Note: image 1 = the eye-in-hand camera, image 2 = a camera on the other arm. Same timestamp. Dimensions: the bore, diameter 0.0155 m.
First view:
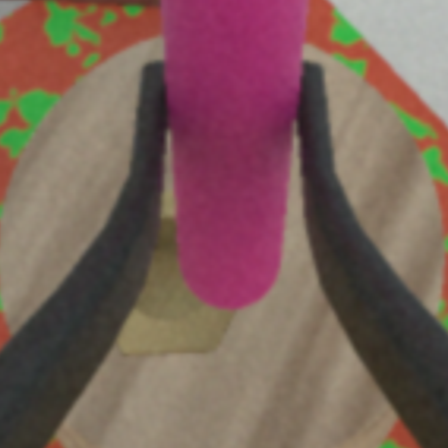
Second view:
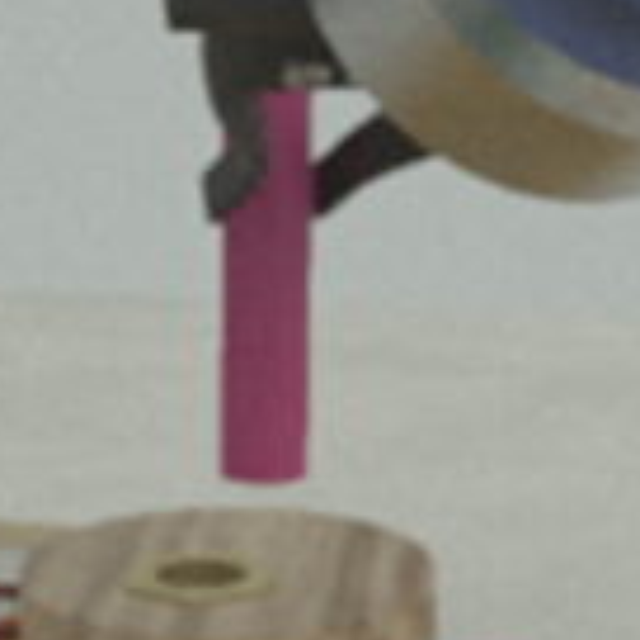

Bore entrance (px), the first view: (169, 267)
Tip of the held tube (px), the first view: (230, 255)
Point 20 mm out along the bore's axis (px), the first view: (163, 214)
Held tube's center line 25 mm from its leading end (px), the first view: (231, 178)
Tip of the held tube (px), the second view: (264, 474)
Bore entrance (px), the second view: (200, 573)
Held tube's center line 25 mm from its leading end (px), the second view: (265, 320)
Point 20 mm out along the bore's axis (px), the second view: (200, 454)
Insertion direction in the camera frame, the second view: [-0.01, 0.98, 0.20]
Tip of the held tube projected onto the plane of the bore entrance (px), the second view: (263, 574)
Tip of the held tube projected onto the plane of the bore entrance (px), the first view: (230, 297)

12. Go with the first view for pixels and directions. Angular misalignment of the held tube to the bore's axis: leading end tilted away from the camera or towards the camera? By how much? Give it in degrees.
0 degrees

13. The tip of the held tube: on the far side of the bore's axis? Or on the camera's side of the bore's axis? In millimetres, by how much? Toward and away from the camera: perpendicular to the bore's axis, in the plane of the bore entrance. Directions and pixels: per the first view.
5.2 mm to the camera's side
